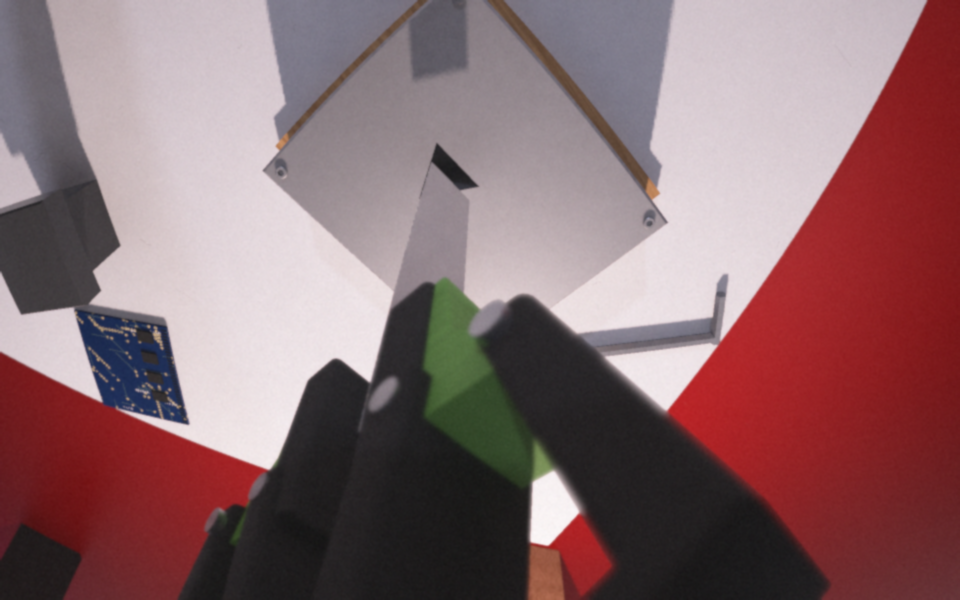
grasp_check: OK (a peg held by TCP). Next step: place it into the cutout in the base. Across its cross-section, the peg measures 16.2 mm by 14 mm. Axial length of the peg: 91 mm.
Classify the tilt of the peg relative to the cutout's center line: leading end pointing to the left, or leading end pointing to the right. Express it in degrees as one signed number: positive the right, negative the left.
0.0

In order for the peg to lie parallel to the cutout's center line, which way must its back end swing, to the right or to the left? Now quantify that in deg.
0.0°

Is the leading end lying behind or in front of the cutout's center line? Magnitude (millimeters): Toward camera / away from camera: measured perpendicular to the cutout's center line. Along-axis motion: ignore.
0.5 mm in front

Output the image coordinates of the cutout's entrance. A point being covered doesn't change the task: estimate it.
[444, 176]

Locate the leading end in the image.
[439, 191]

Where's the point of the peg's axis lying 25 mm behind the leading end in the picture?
[431, 225]

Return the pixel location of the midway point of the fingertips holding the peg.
[403, 368]

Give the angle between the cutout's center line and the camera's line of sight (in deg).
19.0

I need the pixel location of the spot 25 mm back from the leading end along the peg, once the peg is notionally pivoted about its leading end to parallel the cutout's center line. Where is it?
[431, 225]

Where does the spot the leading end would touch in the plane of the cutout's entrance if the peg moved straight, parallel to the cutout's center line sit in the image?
[442, 174]
